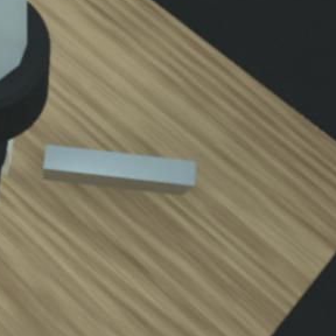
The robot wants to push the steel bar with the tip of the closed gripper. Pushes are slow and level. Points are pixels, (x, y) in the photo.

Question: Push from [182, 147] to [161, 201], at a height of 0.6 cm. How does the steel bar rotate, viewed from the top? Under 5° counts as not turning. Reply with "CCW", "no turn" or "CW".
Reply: CW

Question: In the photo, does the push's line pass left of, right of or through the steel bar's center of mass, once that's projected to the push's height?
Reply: Right of it

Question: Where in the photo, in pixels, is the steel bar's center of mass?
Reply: [116, 170]

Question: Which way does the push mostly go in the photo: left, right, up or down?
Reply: down
